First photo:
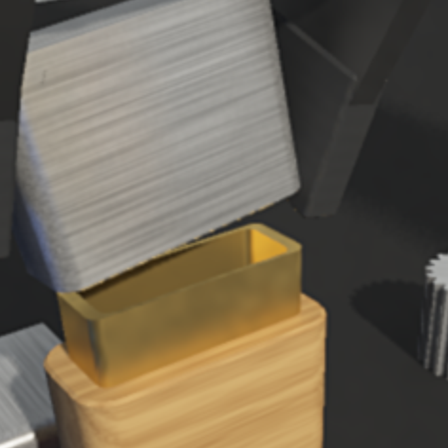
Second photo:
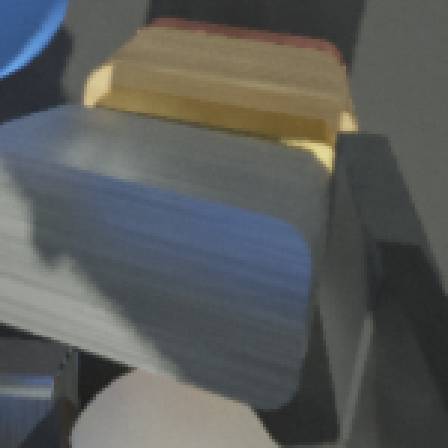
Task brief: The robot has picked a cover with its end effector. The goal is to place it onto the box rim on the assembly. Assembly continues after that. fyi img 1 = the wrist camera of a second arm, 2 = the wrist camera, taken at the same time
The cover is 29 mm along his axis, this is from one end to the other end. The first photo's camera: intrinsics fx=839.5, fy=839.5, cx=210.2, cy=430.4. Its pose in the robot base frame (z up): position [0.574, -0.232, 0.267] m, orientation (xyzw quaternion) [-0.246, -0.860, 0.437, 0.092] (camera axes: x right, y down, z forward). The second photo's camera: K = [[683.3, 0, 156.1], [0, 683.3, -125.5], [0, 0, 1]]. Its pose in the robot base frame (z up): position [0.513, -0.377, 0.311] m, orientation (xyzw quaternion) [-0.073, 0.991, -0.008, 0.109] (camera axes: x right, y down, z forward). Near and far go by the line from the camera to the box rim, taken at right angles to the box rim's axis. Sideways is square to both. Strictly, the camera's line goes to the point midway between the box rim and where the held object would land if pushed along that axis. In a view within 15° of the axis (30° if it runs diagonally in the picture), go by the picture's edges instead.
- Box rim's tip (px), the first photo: (182, 267)
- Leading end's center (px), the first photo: (166, 228)
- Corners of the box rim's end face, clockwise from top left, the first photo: (52, 288), (258, 222), (306, 247), (91, 323)
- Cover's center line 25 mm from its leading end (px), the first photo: (118, 45)
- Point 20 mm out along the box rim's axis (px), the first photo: (171, 133)
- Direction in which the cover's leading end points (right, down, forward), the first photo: [0.22, 0.81, 0.55]
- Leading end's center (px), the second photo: (178, 186)
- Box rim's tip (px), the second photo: (201, 168)
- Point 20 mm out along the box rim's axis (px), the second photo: (176, 233)
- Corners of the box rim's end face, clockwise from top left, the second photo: (86, 102), (336, 147), (327, 238), (77, 186)
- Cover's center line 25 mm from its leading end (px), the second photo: (110, 249)
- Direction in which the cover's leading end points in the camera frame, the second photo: [0.31, 0.17, 0.94]
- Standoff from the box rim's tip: 7 mm
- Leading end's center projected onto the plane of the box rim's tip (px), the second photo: (186, 166)
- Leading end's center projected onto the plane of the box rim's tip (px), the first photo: (170, 272)
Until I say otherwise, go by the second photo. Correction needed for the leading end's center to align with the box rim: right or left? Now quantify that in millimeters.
Right, 2 mm
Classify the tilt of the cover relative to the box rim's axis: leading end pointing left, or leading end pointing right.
Right
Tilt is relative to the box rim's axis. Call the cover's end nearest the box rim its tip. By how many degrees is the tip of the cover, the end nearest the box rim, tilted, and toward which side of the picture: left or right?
8° to the right
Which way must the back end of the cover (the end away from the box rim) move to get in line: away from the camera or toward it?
Away from the camera
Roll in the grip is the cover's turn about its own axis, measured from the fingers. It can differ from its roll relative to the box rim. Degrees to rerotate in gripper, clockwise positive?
-2°
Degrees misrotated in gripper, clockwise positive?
+2°
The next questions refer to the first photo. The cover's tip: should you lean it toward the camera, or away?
away
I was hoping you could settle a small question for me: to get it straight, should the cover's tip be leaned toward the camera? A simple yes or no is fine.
No
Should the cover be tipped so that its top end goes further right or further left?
right
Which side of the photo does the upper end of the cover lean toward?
The left.
